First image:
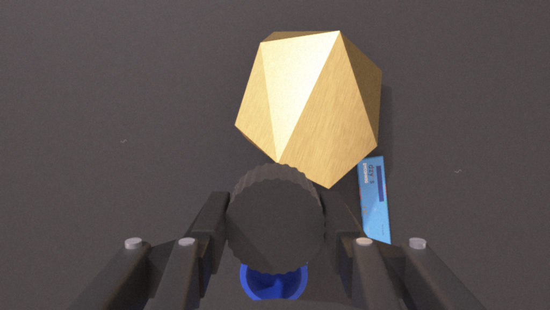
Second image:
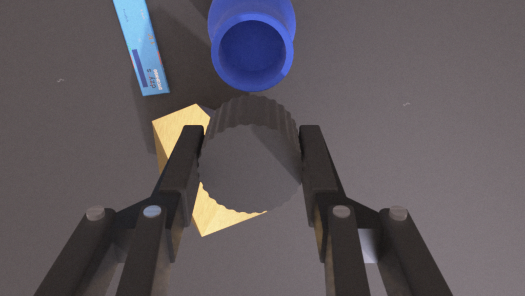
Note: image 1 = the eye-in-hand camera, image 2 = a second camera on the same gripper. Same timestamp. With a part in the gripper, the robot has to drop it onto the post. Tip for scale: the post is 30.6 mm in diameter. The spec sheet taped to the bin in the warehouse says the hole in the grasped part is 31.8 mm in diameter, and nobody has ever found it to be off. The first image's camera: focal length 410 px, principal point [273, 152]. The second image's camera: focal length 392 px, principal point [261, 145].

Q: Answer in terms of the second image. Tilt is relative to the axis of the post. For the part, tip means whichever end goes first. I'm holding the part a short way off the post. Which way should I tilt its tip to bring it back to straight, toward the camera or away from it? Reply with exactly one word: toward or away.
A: toward

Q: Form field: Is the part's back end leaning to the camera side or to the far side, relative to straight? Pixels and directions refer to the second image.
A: The back end leans 2° to the camera side.

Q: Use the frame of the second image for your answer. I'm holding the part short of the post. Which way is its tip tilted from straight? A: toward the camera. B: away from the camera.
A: B

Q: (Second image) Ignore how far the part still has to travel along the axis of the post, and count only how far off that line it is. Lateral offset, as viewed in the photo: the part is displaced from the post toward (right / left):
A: Left

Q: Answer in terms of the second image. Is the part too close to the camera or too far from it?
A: Too far

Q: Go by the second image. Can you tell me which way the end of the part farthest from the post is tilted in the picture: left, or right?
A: Left
